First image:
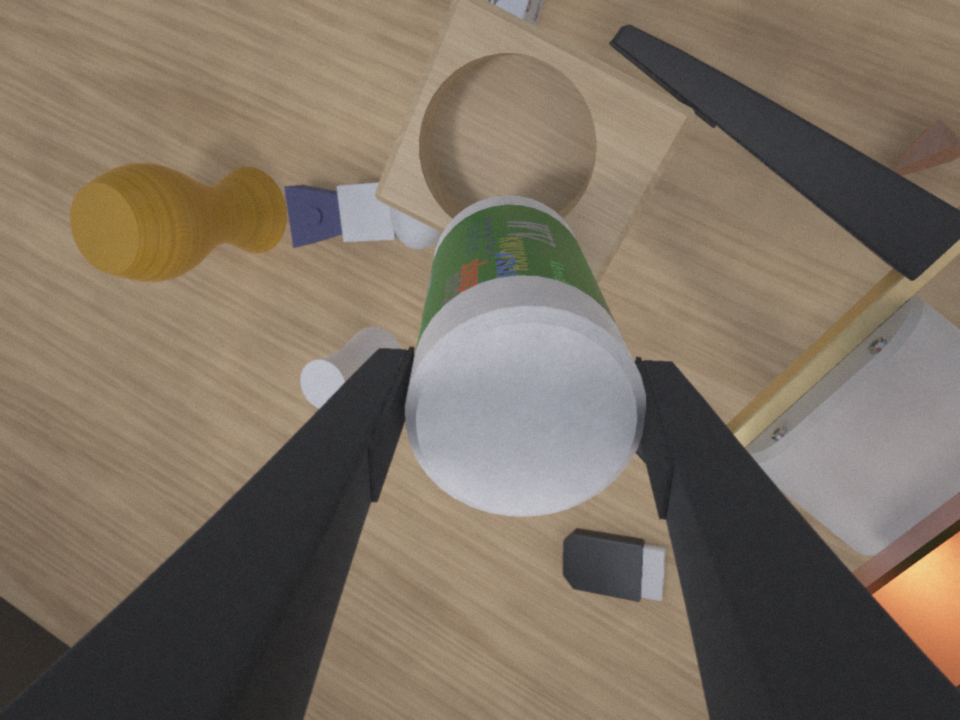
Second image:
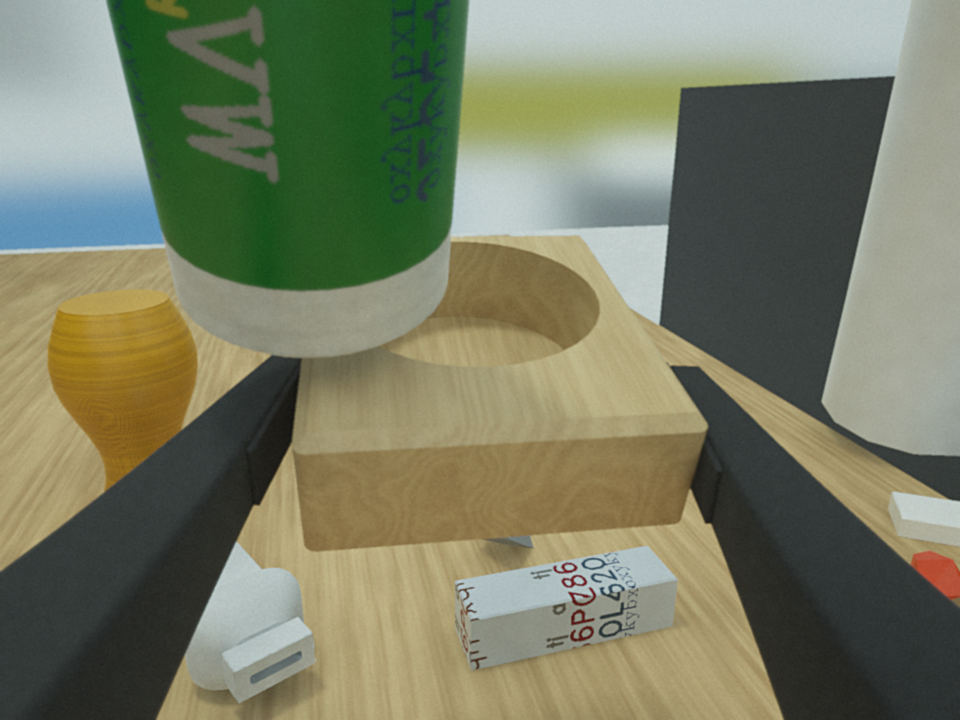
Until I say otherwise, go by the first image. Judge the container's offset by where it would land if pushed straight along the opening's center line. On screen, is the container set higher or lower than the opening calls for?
lower

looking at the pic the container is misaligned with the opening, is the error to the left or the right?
to the right

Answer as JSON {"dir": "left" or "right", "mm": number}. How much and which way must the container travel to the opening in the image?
{"dir": "left", "mm": 1.9}

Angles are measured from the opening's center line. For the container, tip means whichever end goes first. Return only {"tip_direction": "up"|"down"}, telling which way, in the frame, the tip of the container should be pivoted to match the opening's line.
{"tip_direction": "down"}

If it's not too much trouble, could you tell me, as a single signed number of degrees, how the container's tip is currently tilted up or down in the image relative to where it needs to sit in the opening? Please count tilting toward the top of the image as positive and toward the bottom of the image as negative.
+2.8°

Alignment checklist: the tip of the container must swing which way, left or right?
right

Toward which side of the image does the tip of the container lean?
Left

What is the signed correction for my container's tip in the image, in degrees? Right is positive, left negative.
8.6°
